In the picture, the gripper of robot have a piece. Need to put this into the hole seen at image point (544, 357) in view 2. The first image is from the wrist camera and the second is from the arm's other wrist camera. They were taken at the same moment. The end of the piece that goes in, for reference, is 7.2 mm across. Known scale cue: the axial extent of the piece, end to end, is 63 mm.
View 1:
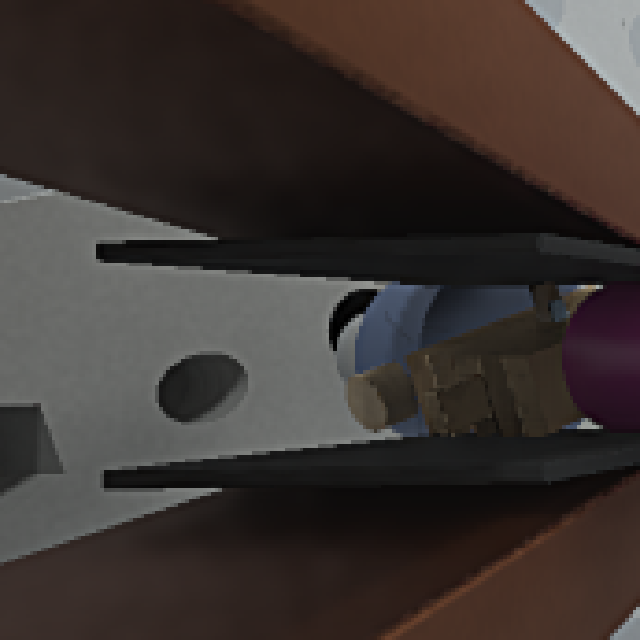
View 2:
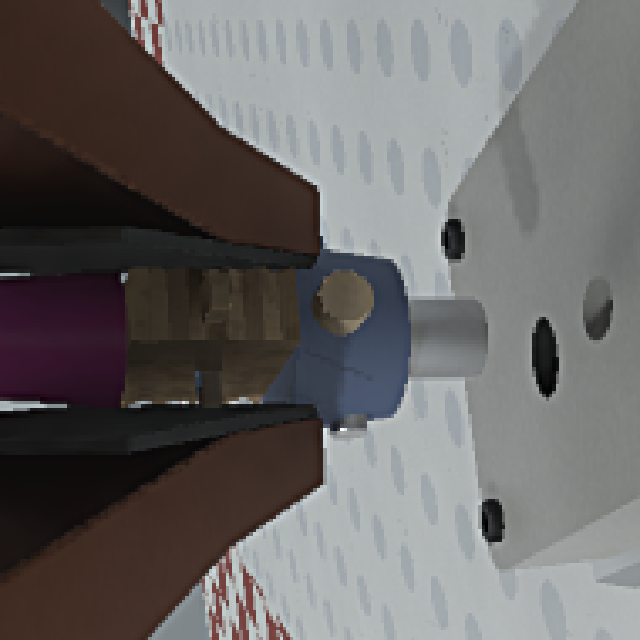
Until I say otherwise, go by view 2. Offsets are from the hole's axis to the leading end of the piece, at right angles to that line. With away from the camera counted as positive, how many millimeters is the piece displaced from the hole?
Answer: -5.7 mm
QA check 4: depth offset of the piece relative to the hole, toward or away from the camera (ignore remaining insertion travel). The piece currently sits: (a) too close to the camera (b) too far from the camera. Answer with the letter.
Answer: a
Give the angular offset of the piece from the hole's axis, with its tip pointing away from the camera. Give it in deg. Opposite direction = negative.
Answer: 3
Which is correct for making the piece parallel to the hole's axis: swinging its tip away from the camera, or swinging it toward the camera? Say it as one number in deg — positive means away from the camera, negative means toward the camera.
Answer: -3
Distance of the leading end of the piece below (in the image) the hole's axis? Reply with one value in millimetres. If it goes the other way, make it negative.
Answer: -2.2
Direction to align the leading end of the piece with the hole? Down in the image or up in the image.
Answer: down
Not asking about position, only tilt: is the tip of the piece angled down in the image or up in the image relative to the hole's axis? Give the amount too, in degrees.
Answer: down, 3°
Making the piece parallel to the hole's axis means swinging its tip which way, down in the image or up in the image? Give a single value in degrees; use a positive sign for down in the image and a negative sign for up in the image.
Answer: -3
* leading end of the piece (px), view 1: (375, 355)
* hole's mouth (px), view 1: (369, 332)
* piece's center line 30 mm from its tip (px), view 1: (625, 357)
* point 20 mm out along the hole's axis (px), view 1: (529, 318)
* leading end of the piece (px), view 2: (475, 338)
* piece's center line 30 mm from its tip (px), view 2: (119, 338)
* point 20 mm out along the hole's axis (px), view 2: (333, 371)
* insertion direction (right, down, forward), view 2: [0.90, -0.06, 0.43]
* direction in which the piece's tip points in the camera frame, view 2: [0.88, 0.00, 0.48]
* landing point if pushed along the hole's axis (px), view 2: (563, 333)
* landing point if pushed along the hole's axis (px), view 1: (310, 360)
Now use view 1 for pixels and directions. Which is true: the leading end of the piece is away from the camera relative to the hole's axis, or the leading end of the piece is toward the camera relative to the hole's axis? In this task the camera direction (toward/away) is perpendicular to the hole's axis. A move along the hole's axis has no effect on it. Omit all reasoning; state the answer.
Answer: toward
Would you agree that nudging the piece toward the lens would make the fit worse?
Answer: Yes
